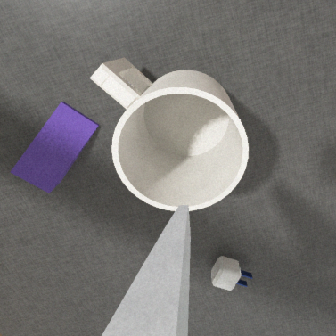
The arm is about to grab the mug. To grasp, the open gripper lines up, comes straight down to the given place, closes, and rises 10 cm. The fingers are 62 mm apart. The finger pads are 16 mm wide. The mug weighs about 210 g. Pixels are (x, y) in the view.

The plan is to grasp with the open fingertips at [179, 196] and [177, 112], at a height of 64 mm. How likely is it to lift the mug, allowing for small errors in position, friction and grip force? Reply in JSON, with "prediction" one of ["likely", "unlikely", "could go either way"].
{"prediction": "could go either way"}
